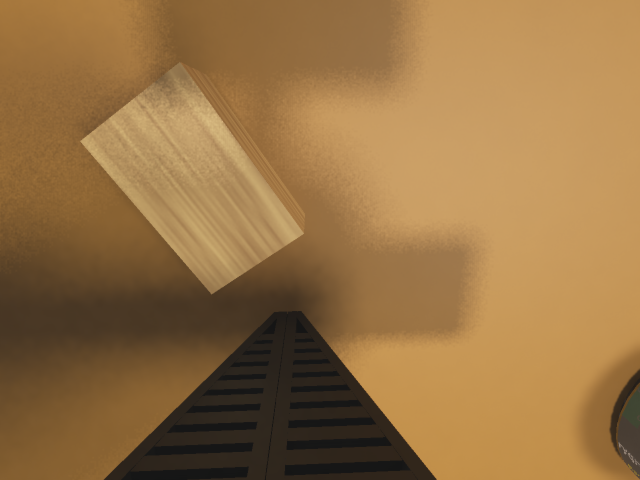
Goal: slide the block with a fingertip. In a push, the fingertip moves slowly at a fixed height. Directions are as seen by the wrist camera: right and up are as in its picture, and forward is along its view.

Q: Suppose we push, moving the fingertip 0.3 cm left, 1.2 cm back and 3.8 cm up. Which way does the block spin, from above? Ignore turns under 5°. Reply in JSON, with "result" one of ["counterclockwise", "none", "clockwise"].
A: {"result": "counterclockwise"}
